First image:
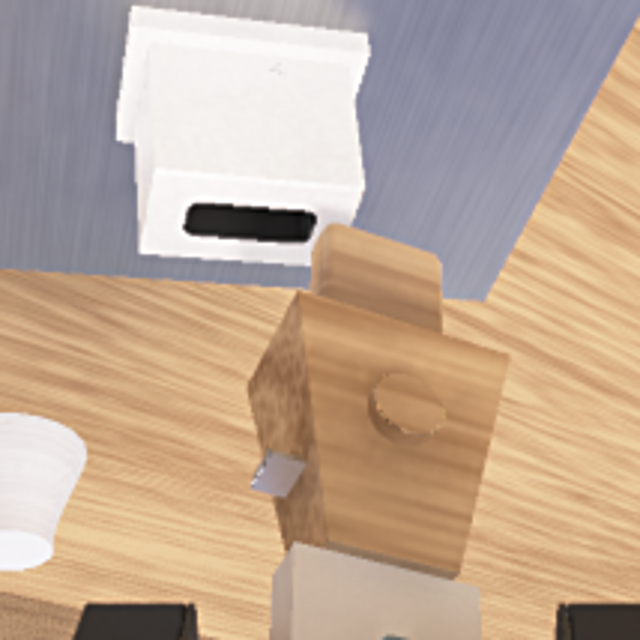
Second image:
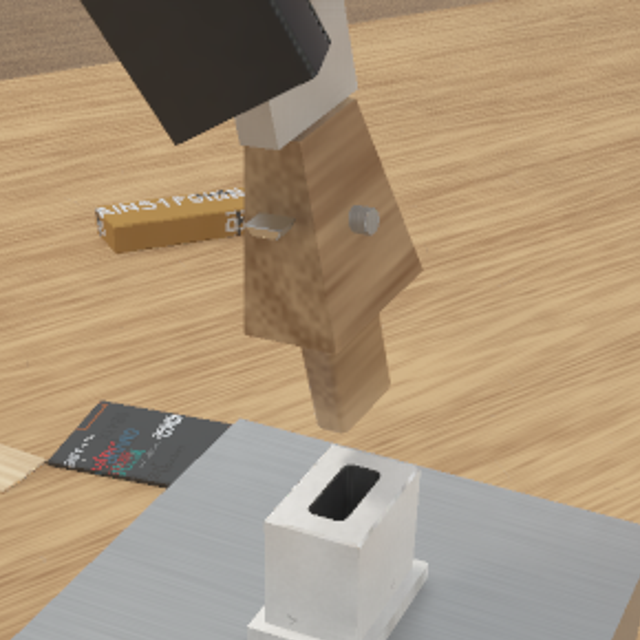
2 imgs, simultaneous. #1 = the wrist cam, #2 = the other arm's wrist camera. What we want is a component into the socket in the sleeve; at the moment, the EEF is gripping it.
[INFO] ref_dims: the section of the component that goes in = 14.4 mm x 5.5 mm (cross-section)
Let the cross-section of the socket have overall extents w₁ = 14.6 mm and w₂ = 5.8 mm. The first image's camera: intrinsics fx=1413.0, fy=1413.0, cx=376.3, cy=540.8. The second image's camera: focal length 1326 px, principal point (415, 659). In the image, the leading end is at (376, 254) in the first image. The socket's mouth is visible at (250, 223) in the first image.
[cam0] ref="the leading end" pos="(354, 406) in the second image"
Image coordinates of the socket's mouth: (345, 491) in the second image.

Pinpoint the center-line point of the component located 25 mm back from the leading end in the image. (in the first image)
(376, 422)
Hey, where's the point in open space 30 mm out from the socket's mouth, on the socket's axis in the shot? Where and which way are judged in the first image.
(269, 450)
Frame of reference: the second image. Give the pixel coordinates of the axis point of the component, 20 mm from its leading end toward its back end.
(332, 288)
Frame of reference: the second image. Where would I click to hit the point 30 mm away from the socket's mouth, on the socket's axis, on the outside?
(352, 301)
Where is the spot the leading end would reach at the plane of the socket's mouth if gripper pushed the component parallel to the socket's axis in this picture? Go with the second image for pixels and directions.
(353, 443)
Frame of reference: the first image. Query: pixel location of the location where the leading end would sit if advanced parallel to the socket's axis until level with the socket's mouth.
(370, 208)
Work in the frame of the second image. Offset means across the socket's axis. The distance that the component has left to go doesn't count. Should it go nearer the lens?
Yes
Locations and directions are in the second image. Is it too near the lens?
No
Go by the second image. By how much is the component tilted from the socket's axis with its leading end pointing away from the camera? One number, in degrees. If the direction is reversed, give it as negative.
5
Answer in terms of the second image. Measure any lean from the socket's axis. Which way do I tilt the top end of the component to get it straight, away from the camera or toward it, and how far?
Away from the camera, 5 degrees
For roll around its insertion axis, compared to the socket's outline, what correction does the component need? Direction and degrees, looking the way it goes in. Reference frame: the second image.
Counterclockwise 9°
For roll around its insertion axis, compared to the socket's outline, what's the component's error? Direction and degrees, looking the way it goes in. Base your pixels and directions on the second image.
Clockwise 9°
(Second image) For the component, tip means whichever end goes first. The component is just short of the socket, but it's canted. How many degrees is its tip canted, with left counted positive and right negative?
-11°
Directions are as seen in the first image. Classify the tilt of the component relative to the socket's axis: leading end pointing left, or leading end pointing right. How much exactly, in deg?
6 deg right
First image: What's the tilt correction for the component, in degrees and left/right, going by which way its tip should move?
6° left
